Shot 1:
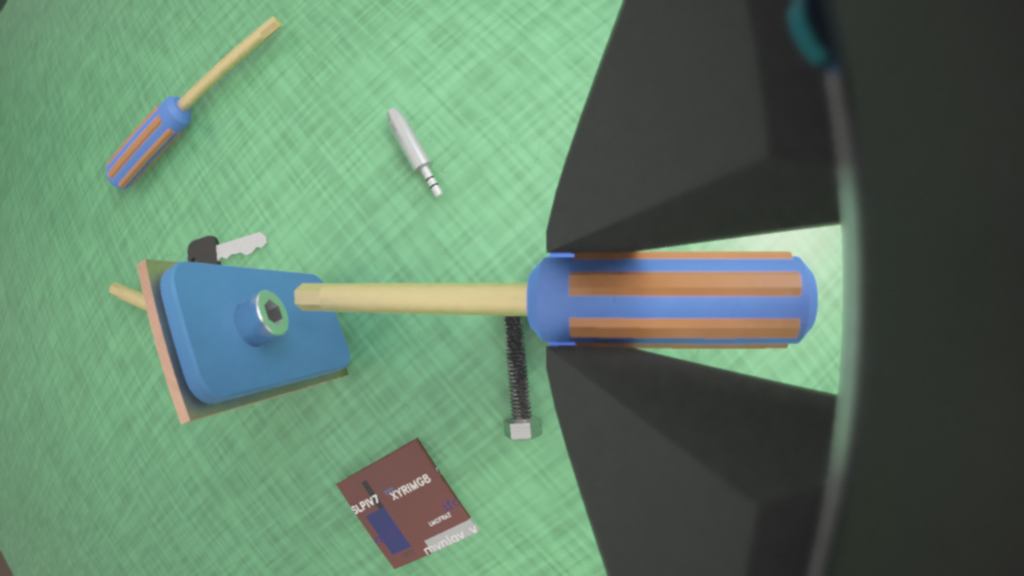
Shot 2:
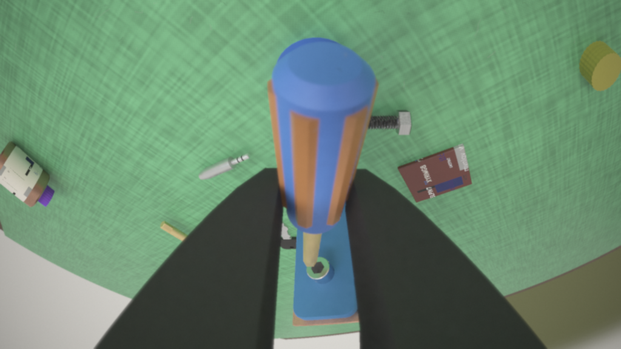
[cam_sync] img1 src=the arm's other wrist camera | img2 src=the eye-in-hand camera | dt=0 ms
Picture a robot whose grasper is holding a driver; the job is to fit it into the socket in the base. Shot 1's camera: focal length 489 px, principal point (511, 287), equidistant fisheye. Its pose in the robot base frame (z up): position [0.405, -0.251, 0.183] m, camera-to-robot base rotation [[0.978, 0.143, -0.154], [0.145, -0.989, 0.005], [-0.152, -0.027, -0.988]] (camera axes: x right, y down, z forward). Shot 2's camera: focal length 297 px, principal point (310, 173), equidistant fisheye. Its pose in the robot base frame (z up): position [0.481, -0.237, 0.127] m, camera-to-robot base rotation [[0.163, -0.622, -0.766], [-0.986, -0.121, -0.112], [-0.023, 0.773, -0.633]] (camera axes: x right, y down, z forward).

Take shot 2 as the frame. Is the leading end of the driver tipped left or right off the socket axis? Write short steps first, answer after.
Leading end at (310, 261)
50 mm back along its center line: (312, 230)
If it were straight, that would be at (267, 219)
The difference has a component of 42.3 px right
At about 2.16 px/mm, that's 42.3 / 2.16 = 19.6 mm
Its back end leans asin(19.6 / 50) = 23° that way, so its leading end points left
Final answer: left

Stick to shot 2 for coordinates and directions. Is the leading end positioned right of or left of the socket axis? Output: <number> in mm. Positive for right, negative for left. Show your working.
Leading end at (310, 261), socket at (317, 267)
Gap along the axis ≈ 11.3 mm
Pushed straight in, it lands at (317, 267)
Its miss has a component of 0.3 px left
Scale that way ≈ 1.58 px/mm
Offset = 0.3 / 1.58 = 0.2 mm
Final answer: -0.2

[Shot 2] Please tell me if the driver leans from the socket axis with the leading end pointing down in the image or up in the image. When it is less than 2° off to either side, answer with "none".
up
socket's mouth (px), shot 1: (273, 312)
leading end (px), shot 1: (301, 297)
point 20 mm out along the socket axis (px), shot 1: (324, 285)
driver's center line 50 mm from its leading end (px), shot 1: (458, 298)
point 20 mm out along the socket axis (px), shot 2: (304, 255)
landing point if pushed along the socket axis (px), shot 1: (273, 311)

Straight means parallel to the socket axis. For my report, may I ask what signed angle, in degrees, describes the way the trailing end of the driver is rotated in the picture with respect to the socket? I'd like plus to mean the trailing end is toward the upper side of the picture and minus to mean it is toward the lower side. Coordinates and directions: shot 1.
-20°
